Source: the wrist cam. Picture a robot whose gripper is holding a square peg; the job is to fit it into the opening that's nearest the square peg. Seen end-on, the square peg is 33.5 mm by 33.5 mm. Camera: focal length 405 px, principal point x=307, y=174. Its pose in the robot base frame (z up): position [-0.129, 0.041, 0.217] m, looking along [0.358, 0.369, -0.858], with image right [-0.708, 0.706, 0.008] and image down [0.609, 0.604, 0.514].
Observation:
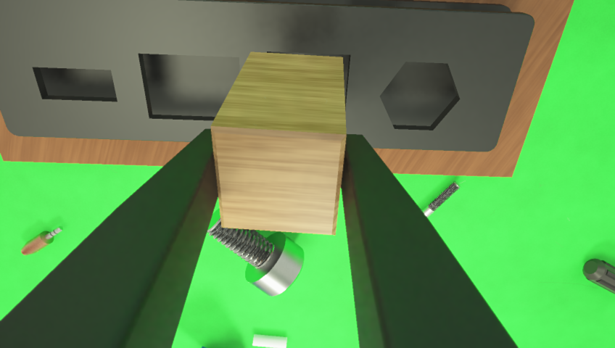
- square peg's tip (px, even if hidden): x=295, y=96
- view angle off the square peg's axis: 24 deg
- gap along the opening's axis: 26.2 mm
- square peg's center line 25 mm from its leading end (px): x=289, y=126
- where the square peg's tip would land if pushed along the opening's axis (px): x=296, y=75
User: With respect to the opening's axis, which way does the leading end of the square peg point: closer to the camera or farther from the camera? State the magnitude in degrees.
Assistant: 4 deg closer
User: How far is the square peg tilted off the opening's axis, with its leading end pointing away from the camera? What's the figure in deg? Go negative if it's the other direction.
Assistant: -4
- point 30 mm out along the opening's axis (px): x=307, y=119
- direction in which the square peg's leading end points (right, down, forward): [0.06, -0.57, 0.82]
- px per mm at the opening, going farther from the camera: 2.1
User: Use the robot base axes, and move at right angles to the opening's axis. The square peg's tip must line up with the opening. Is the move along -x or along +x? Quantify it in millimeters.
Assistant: 2.6 mm +x
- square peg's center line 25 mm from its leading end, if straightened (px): x=294, y=122
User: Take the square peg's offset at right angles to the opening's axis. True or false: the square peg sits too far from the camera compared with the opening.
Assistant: False
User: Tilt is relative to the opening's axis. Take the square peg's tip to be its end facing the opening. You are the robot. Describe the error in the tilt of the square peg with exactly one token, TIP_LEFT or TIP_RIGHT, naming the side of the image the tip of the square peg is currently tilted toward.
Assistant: TIP_RIGHT
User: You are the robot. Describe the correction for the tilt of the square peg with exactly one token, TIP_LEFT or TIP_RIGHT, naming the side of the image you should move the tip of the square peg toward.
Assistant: TIP_LEFT
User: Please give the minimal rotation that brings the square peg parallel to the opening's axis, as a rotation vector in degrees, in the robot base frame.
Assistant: [0, -5, 0]
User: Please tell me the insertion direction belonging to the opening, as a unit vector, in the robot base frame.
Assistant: [0.00, 0.00, -1.00]
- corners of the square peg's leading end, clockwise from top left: x=254, y=54, x=339, y=59, x=332, y=133, x=257, y=129
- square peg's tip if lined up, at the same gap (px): x=307, y=116
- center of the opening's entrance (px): x=307, y=93
